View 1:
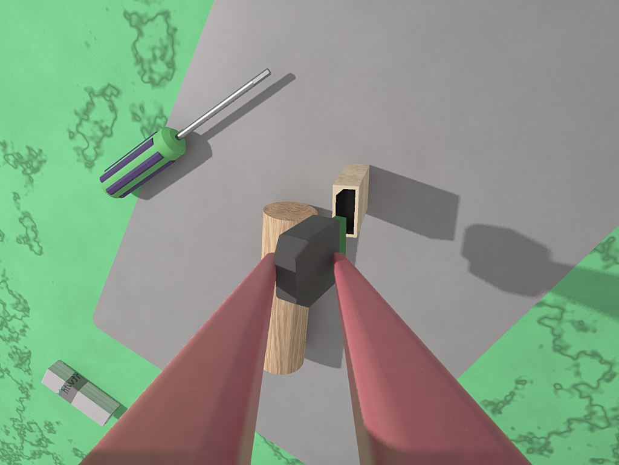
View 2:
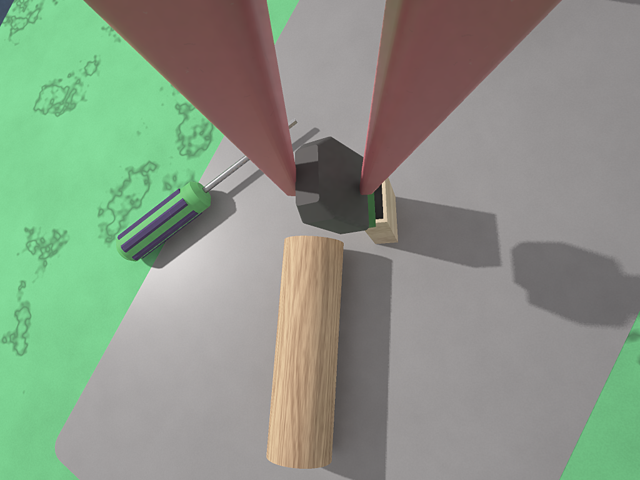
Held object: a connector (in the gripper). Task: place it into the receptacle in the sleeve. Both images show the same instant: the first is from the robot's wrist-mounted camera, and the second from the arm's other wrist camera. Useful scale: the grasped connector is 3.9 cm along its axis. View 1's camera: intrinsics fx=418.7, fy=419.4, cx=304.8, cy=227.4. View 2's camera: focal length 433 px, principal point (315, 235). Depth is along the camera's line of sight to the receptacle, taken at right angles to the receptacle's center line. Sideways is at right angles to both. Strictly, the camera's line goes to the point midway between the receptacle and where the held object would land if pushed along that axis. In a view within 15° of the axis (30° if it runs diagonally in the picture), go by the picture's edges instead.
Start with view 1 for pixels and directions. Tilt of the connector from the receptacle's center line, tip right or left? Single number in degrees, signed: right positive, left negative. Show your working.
Tip at (337, 238)
30 mm back along its center line: (299, 268)
If it were straight, that would be at (322, 270)
The difference has a component of 22.3 px left
At about 2.74 px/mm, that's 22.3 / 2.74 = 8.1 mm
Its back end leans asin(8.1 / 30) = 16° that way, so its tip points right
Answer: 16
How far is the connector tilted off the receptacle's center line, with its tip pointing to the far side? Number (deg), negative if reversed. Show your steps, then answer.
Tip at (337, 238)
30 mm back along its center line: (299, 268)
If it were straight, that would be at (322, 270)
The difference has a component of 10.1 px to the far side
At about 2.38 px/mm, that's 10.1 / 2.38 = 4.2 mm
Its back end leans asin(4.2 / 30) = 8° that way, so its tip points to the near side
Answer: -8
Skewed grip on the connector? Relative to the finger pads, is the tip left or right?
right
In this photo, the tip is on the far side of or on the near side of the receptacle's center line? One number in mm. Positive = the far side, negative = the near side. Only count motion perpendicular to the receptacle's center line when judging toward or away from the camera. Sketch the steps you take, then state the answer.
View 1: tip at (337, 238), receptacle at (345, 211)
View 2: tip at (364, 201), receptacle at (371, 195)
Let g be the gap along the axis, d the offset away from view 1's camera, and s the offset to the right in view 1
s ≈ 2.1 mm
In view 1 it looks 11.8 mm out along the axis: 0.36 g + 0.93 d - 0.01 s = 11.8
In view 2 it looks -1.0 mm out along the axis: 0.34 g - 0.65 d - 0.68 s = -1.0
Solving: g = 14.7 mm, d = 7.0 mm
Answer: 7.0
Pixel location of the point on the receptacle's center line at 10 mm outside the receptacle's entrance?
(341, 219)
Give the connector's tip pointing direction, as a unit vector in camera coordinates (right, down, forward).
[0.53, -0.34, 0.78]
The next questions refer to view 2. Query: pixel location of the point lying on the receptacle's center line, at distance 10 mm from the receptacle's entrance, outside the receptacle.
(367, 187)
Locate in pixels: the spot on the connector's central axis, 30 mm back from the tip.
(322, 182)
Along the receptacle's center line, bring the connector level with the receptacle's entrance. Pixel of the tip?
(371, 211)
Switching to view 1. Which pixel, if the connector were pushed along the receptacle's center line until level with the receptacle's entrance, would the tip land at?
(343, 226)
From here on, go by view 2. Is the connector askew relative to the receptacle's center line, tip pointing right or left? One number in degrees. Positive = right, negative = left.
17
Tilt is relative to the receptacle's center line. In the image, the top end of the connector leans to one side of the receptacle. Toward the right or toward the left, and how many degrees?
Toward the left, 17°
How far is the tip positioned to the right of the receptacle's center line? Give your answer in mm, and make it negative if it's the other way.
-3.8
